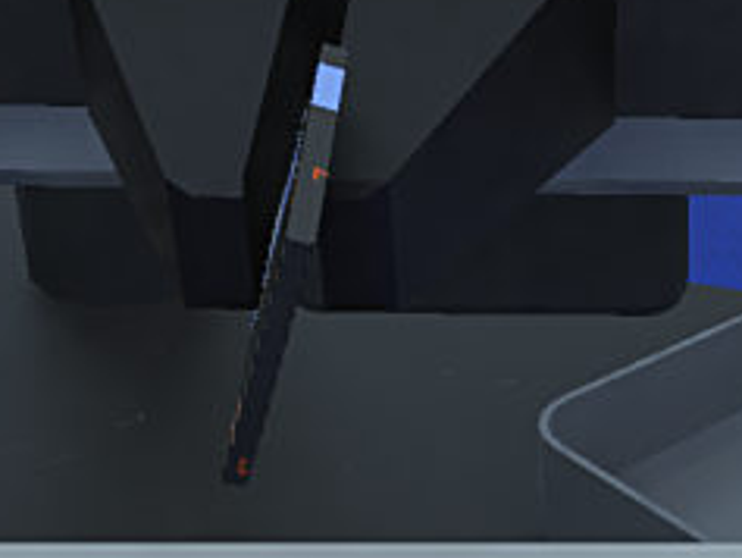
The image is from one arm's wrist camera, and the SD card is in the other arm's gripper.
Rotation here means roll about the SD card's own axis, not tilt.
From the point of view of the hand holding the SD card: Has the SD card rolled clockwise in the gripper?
No
